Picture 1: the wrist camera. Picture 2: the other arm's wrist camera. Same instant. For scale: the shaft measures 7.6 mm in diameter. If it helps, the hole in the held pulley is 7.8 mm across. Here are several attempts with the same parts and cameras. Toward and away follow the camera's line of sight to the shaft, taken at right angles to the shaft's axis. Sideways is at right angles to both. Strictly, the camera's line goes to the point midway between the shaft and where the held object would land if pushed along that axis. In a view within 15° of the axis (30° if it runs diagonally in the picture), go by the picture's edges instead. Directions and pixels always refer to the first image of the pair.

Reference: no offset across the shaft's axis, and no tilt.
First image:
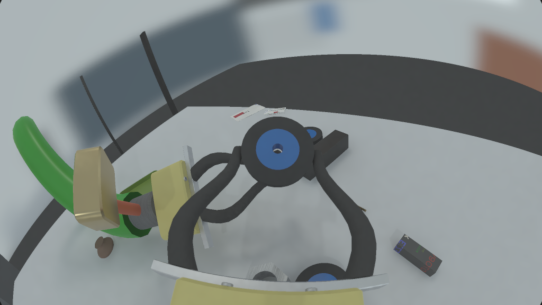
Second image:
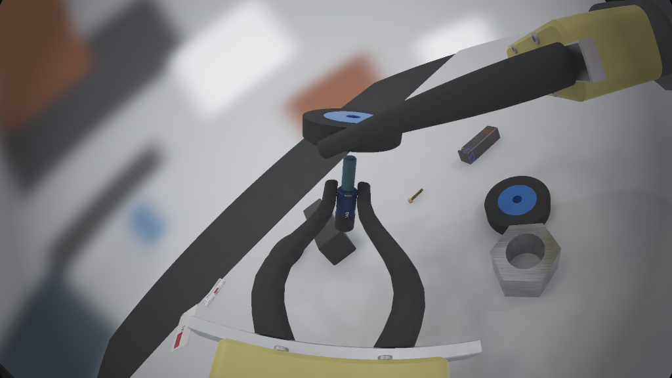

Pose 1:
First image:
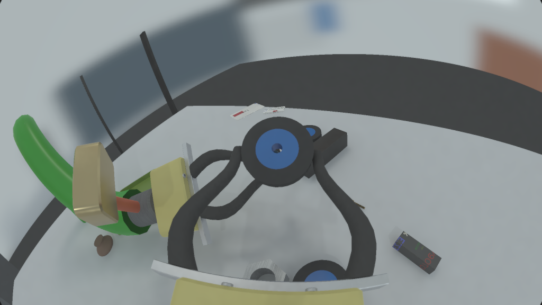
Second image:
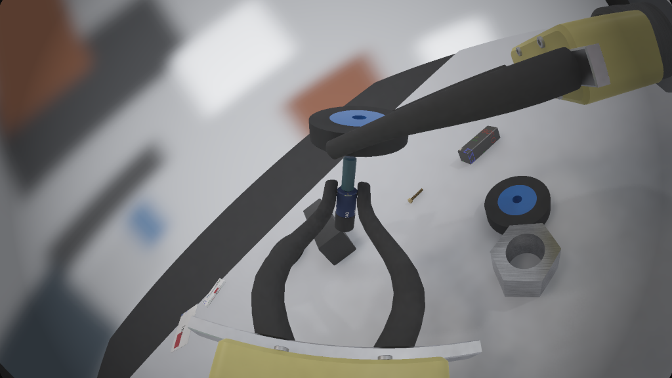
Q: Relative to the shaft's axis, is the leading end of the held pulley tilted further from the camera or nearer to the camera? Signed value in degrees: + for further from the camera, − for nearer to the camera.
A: -2
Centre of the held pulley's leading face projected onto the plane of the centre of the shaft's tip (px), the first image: (277, 158)
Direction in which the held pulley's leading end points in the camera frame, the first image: [0.12, 0.36, 0.93]

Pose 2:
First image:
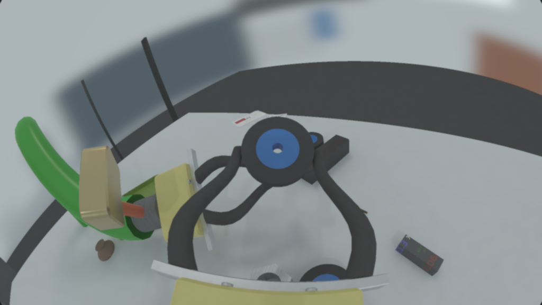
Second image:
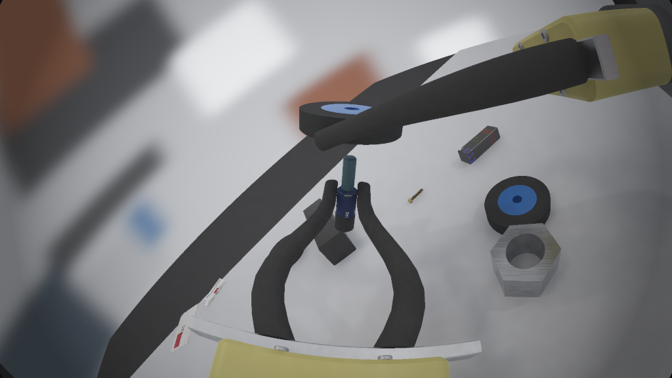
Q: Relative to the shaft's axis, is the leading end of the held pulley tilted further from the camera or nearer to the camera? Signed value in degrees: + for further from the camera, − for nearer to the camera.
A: 0
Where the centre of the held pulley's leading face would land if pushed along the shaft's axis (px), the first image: (277, 160)
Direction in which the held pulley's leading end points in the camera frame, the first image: [0.02, 0.37, 0.93]

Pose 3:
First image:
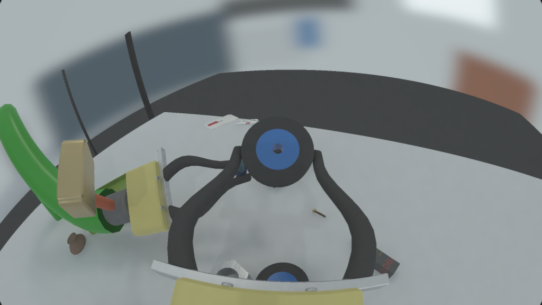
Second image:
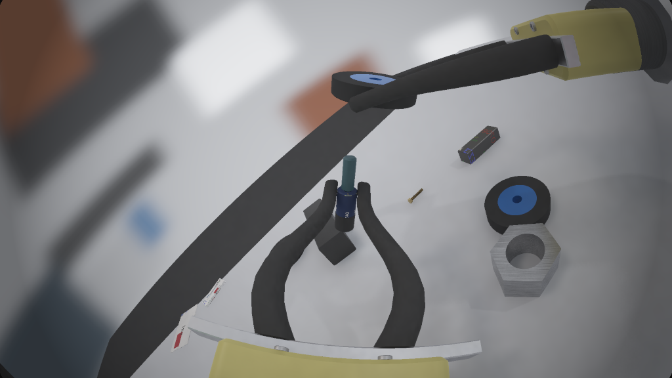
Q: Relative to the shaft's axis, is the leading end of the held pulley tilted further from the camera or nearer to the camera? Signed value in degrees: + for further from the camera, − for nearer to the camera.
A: +5
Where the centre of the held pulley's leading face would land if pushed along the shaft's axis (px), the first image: (271, 166)
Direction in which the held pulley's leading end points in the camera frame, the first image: [0.01, 0.33, 0.94]

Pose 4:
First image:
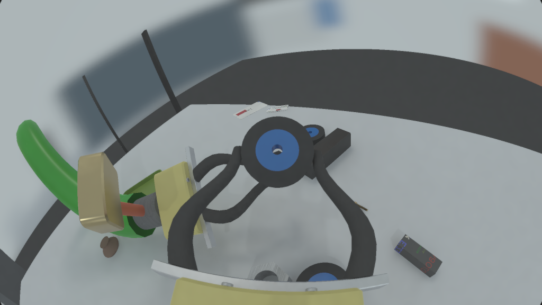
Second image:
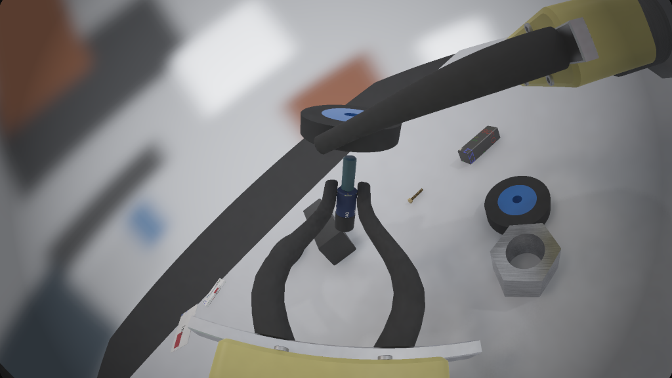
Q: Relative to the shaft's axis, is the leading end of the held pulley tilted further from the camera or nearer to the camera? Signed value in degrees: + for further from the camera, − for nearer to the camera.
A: +2
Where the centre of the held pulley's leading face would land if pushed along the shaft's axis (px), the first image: (277, 158)
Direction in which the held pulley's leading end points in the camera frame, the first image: [0.07, 0.27, 0.96]

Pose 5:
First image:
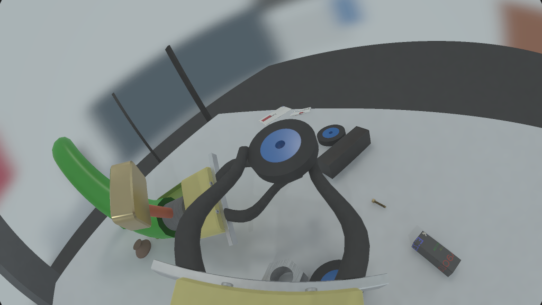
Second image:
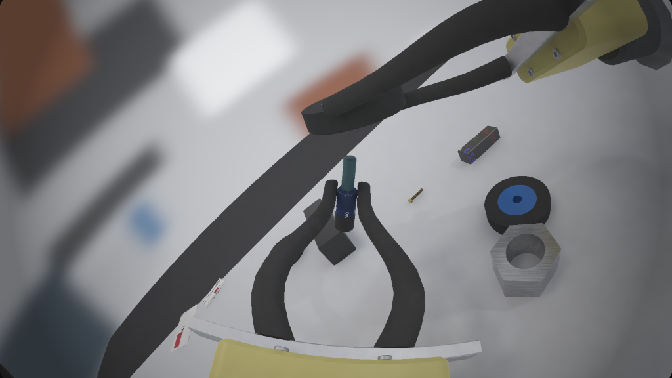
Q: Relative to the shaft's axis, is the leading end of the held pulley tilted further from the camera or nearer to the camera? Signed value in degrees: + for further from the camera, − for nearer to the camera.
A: -21
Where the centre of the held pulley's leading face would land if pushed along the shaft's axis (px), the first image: (289, 162)
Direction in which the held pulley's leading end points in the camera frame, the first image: [0.36, 0.60, 0.72]
